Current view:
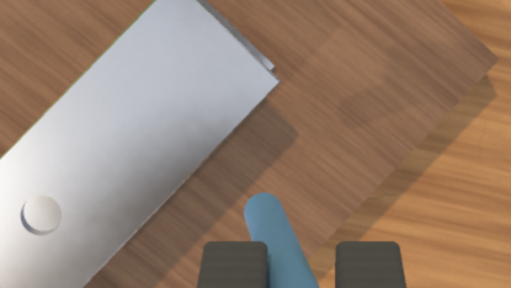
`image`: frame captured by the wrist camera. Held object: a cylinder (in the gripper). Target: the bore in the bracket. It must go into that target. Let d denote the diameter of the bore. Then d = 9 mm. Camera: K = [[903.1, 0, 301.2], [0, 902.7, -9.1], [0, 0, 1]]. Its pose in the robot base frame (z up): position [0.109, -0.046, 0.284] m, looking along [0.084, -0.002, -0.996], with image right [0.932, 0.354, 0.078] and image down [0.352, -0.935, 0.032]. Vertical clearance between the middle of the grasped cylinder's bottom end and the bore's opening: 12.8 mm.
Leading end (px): [263, 211]
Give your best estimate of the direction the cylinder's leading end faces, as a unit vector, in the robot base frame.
[-0.10, 0.01, -1.00]
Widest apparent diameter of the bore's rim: 42 px
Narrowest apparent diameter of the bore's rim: 40 px
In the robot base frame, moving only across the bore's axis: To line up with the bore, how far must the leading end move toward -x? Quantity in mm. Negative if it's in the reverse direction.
44.3
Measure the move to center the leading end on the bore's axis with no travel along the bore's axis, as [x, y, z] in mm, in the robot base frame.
[-44.3, -20.4, 0.0]
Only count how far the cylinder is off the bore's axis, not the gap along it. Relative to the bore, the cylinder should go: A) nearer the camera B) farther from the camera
B
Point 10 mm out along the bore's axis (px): [31, 228]
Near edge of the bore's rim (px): [47, 196]
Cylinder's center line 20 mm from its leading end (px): [276, 244]
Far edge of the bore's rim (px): [34, 234]
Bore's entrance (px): [41, 215]
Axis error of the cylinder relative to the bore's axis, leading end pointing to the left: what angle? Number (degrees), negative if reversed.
5.5
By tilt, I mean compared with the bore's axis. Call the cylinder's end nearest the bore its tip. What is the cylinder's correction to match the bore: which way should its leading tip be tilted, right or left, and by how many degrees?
Right, 5.5 degrees
